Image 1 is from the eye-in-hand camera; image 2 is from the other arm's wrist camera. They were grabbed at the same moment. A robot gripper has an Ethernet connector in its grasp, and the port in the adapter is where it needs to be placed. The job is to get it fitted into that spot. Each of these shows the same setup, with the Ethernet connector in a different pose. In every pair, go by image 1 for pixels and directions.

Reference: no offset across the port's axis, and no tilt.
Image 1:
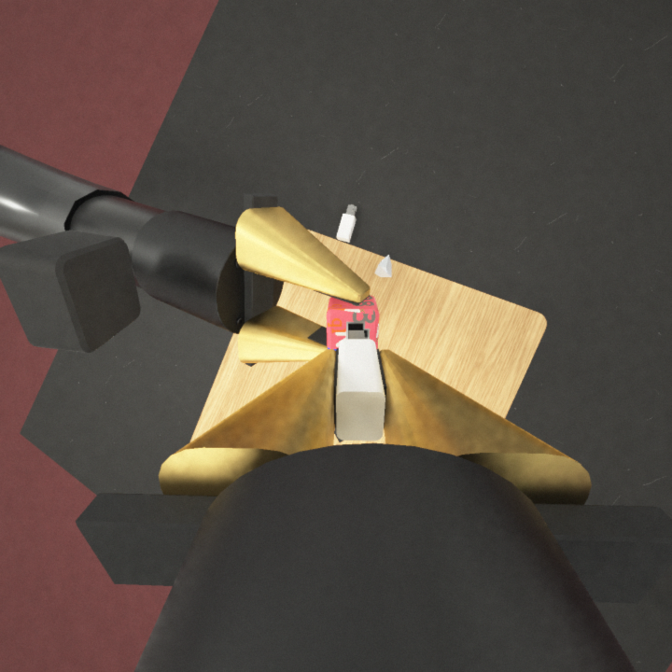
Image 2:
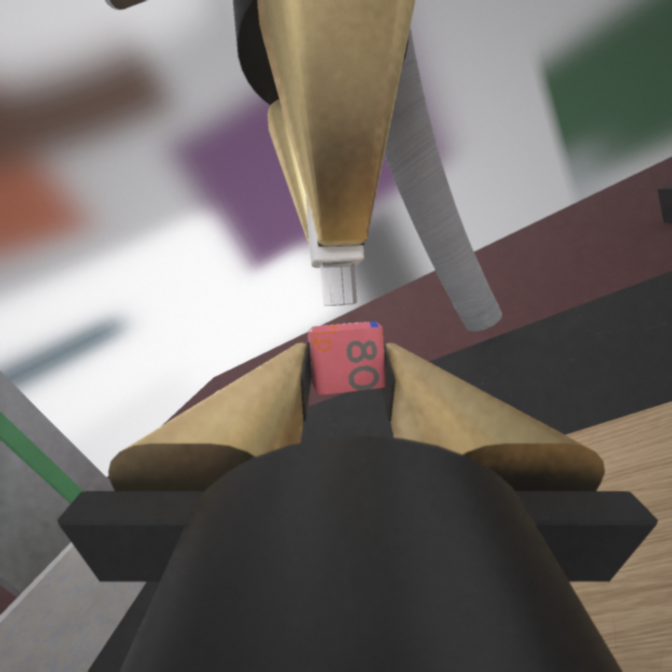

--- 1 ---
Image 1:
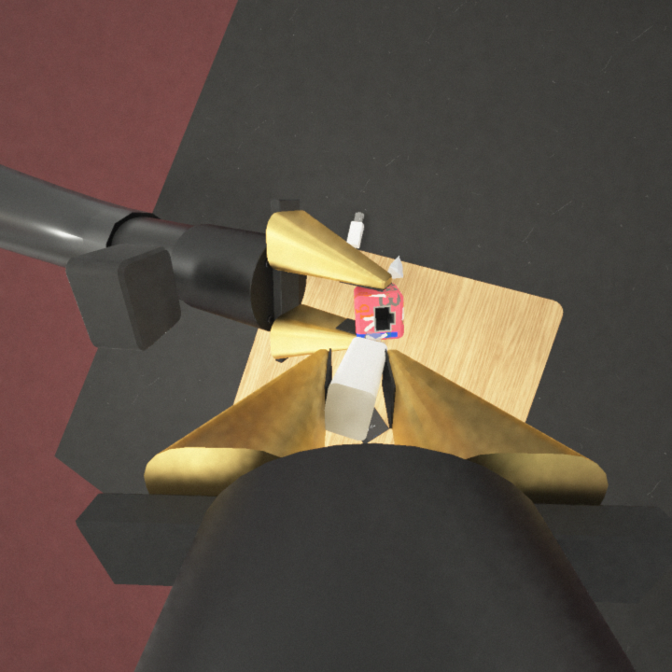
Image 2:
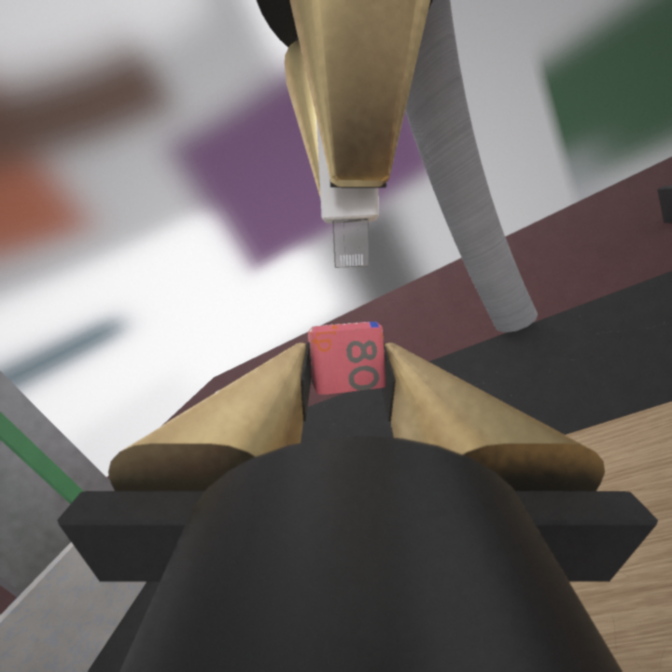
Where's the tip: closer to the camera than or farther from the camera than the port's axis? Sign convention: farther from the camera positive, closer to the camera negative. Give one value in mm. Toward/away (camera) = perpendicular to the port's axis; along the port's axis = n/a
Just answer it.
3

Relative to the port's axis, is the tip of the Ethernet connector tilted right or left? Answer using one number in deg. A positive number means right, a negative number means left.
12
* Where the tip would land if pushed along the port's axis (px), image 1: [369, 327]
